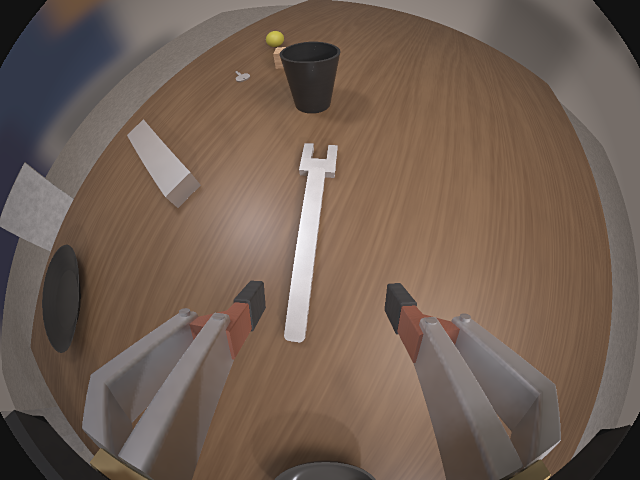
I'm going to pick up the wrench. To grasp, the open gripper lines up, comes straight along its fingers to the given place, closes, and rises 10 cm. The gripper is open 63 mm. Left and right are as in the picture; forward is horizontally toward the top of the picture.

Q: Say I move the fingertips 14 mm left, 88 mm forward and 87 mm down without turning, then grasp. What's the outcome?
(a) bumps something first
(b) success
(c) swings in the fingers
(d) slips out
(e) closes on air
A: b

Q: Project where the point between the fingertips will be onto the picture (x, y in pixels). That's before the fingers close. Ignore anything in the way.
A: (310, 214)

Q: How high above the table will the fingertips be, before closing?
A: 10 mm

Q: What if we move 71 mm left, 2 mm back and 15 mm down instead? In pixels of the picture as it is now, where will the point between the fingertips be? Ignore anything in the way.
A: (212, 298)

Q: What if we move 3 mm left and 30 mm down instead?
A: (319, 301)

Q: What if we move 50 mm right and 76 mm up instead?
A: (524, 255)

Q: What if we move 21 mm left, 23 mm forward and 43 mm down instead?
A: (296, 271)
